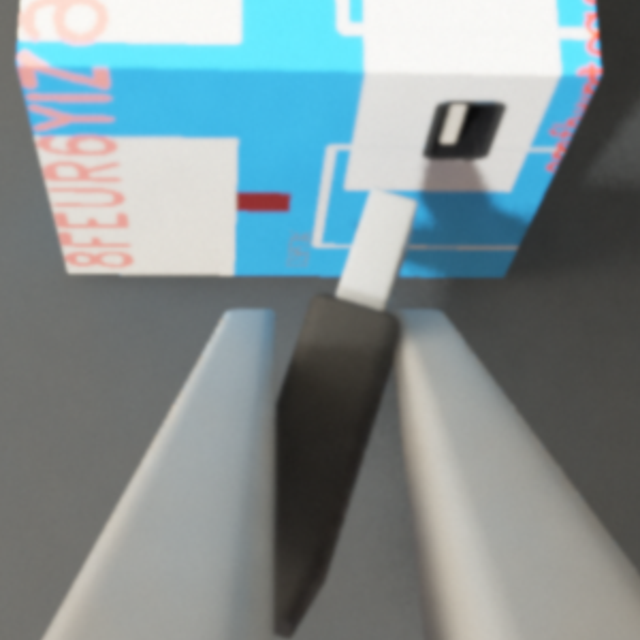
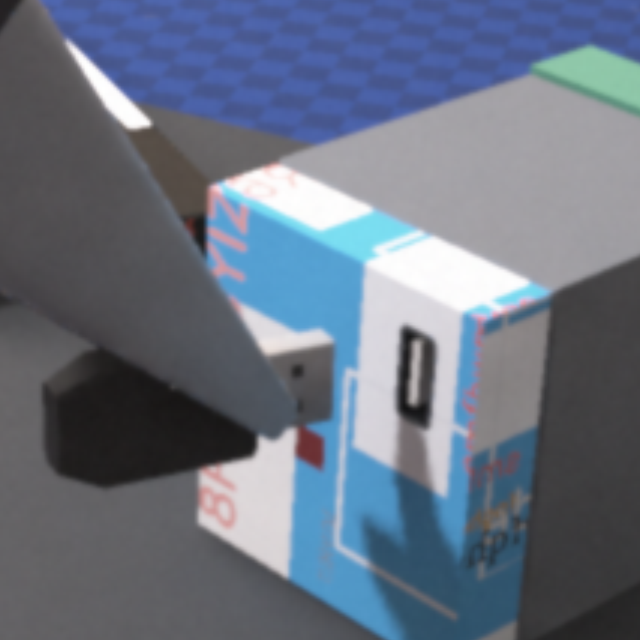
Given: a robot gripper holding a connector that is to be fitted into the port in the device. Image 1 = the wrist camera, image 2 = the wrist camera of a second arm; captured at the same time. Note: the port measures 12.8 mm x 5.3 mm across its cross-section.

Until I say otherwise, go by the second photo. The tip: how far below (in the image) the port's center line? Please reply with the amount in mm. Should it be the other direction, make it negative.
-5.0

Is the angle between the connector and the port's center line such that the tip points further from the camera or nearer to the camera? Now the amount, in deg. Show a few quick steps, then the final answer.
If it were straight, the connector would be seen about 51° from end-on
It's seen about 67° from end-on
Its rear end leans 67 - 51 = 16° further from the camera, so its tip points nearer to the camera
Answer: 16° nearer

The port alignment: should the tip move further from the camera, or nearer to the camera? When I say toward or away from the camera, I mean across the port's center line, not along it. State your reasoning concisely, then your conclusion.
The second photo: tip at (328, 374), port at (415, 377)
The first photo: tip at (391, 216), port at (463, 131)
Let g be the gap along the axis, d the offset away from the second photo's camera, and s the offset downward in the second photo
s ≈ -5.0 mm
In the second photo it looks 10.7 mm out along the axis: 0.76 g + 0.65 d + 0.01 s = 10.7
In the first photo it looks -7.3 mm across the axis (right is positive): -0.87 d + 0.49 s = -7.3
Solving: g = 9.4 mm, d = 5.6 mm
Answer: Nearer

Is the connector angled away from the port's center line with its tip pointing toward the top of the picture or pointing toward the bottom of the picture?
Down

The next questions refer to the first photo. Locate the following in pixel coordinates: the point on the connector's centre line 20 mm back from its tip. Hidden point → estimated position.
(328, 410)

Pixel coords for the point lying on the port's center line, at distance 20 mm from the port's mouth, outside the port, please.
(472, 324)

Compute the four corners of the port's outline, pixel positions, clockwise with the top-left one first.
(444, 103), (499, 104), (480, 157), (429, 156)

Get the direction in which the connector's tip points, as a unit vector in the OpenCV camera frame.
[0.31, -0.86, 0.41]

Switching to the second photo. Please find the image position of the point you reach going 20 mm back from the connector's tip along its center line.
(191, 401)

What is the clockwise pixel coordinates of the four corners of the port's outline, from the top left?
(404, 328), (433, 343), (426, 426), (398, 411)

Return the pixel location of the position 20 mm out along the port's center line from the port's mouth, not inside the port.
(308, 423)

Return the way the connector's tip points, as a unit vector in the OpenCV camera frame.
[0.91, -0.18, 0.37]

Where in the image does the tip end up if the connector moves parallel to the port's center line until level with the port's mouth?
(376, 354)

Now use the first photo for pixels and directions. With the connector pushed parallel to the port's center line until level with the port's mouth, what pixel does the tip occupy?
(388, 128)

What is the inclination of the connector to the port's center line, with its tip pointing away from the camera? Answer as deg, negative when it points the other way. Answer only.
+2

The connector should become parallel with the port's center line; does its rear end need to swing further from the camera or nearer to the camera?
Further
